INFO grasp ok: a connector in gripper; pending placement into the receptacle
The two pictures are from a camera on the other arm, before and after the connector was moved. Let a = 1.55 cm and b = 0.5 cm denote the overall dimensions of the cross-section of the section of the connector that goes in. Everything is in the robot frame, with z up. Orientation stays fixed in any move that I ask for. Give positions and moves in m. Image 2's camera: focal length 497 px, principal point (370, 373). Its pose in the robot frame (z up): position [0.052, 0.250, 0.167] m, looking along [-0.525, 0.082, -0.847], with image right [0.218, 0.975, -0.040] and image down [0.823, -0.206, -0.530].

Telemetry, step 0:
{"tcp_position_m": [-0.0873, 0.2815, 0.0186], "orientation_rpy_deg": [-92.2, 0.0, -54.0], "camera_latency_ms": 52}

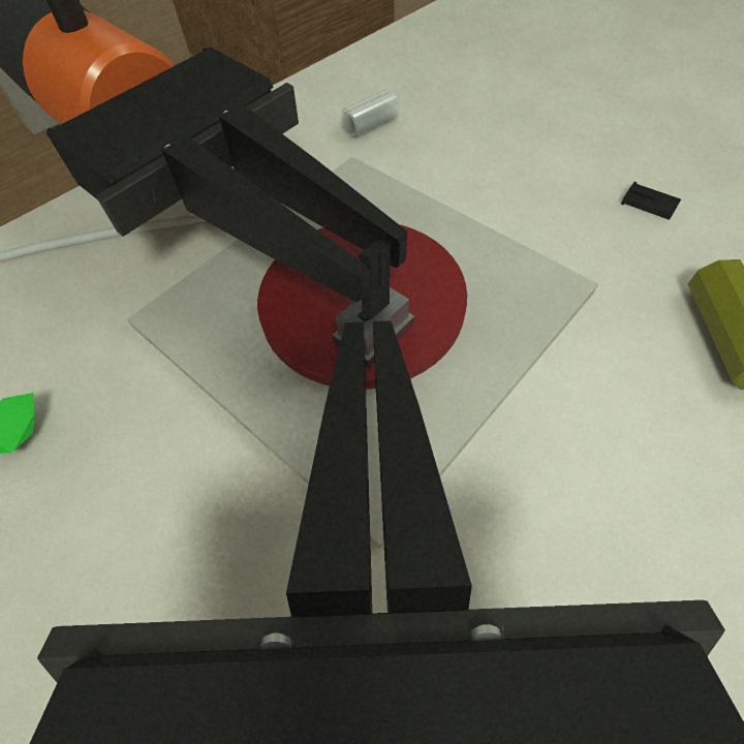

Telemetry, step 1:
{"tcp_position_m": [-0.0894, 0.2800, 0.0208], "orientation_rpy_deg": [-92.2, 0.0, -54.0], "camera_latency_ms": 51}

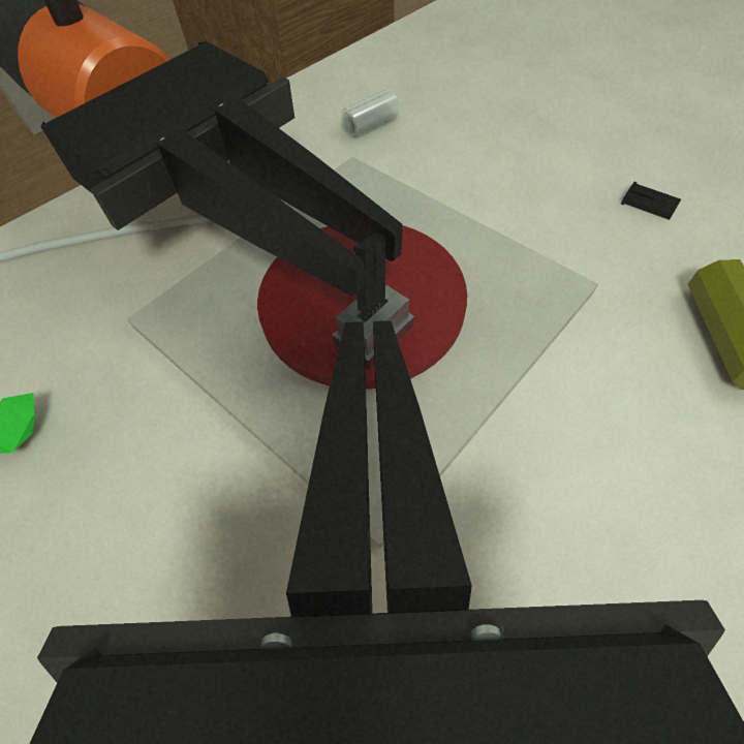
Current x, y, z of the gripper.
[-0.0894, 0.2800, 0.0208]

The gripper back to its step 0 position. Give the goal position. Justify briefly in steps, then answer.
Now at [-0.0894, 0.2800, 0.0208]
Move by [0.0021, 0.0015, -0.0022]
x: -0.0894 + 0.0021 = -0.0873
y: 0.2800 + 0.0015 = 0.2815
z: 0.0208 - 0.0022 = 0.0186
Final answer: [-0.0873, 0.2815, 0.0186]
